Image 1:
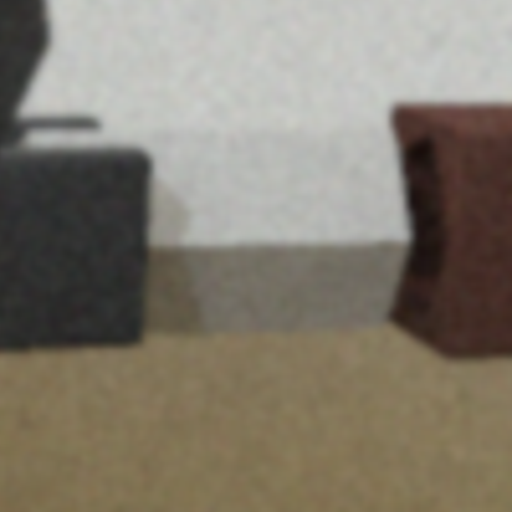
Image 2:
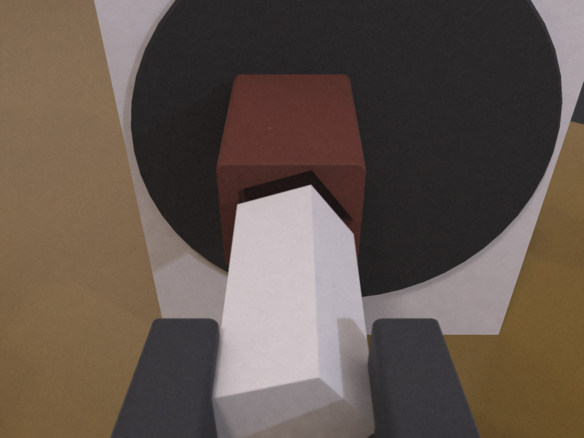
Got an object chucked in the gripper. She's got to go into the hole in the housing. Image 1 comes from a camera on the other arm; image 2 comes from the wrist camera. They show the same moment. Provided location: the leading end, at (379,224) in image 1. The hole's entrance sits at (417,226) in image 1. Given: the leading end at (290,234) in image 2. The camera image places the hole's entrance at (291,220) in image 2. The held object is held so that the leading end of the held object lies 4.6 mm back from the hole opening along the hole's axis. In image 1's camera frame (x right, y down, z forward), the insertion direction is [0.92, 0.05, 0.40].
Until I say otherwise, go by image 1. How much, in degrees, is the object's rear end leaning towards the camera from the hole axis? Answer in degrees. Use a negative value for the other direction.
0.1
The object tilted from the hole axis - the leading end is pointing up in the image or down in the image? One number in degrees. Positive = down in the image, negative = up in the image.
0.0
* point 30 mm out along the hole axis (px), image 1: (164,230)
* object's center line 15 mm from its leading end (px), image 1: (254,226)
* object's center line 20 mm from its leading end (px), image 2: (290,311)
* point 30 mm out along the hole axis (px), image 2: (290,338)
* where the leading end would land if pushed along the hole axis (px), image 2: (290,219)
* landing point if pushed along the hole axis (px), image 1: (417,224)
